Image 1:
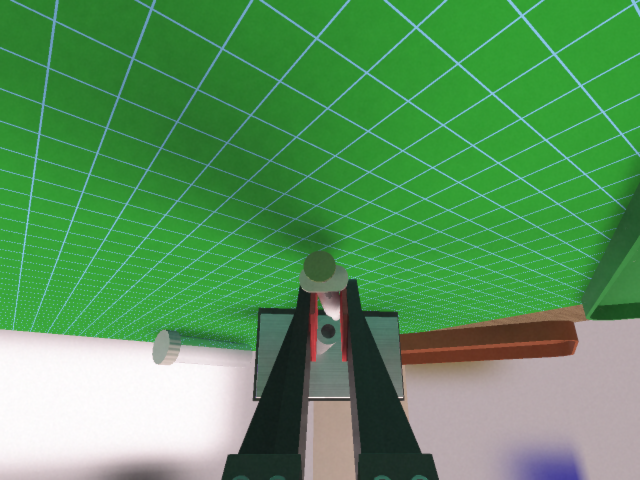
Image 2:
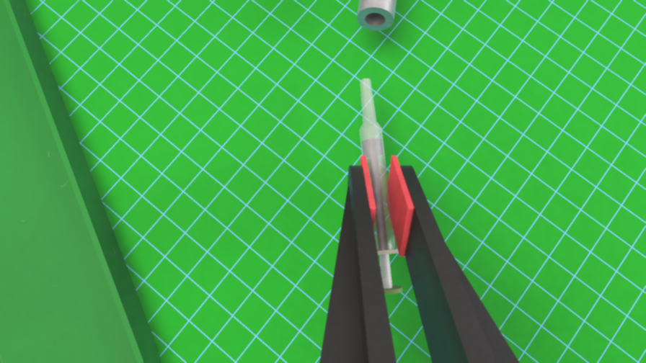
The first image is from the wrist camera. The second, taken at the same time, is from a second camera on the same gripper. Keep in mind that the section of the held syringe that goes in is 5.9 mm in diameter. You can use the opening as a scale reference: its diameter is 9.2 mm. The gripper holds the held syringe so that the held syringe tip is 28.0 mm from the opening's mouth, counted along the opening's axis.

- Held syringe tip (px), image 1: (336, 316)
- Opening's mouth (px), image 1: (328, 331)
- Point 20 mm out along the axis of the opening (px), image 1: (333, 325)
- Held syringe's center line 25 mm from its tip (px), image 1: (332, 306)
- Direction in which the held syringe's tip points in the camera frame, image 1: [0.09, 0.36, 0.93]
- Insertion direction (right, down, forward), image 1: [-0.14, 0.37, 0.92]
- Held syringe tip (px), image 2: (365, 80)
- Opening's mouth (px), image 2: (375, 19)
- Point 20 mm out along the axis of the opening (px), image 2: (369, 60)
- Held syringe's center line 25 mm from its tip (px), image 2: (371, 134)
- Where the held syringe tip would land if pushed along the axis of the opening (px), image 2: (373, 24)
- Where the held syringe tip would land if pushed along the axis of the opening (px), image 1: (328, 325)
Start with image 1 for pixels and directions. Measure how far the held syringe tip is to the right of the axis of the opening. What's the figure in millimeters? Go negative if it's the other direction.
0.3
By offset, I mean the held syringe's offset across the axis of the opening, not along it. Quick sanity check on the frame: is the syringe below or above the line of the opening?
Above
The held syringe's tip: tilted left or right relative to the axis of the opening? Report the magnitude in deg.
13.4° right
